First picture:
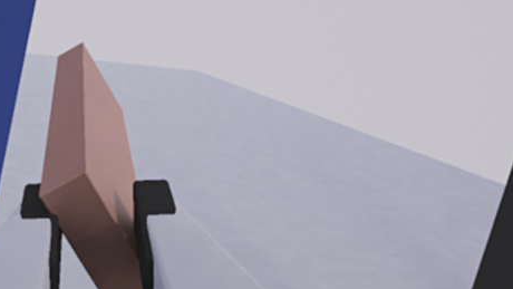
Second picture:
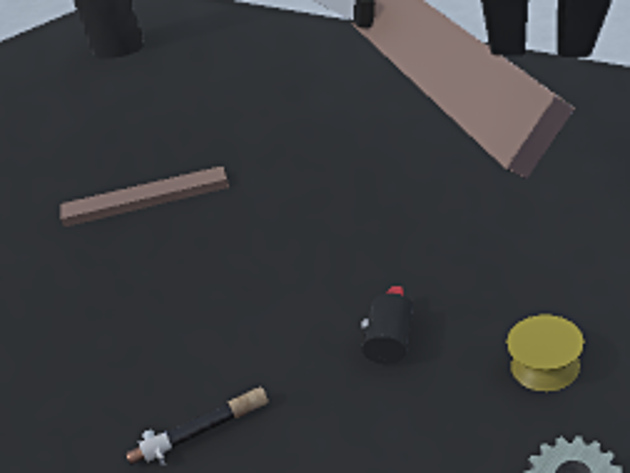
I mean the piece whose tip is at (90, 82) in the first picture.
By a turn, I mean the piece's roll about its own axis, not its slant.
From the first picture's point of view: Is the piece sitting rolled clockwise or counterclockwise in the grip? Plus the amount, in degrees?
28° counterclockwise
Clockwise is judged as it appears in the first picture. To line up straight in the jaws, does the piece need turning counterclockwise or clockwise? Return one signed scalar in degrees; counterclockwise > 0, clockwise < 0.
-28
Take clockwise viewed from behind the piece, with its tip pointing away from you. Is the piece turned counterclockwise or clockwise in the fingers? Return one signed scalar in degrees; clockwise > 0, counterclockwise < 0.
-28
